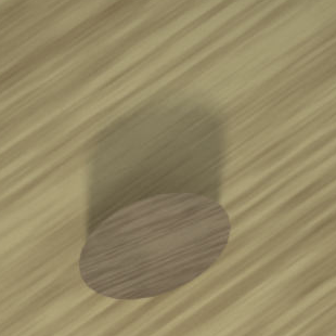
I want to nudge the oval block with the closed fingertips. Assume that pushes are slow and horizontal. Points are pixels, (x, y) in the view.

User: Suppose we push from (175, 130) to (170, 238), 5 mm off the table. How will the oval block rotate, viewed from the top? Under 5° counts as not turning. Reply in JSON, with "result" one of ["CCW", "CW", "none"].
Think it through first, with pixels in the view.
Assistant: In the view, it goes mostly down.
The center of mass is at (153, 243).
The push's line passes right of the center of mass.
Pushing down, right of the center of mass, turns it clockwise.
Answer: {"result": "CW"}
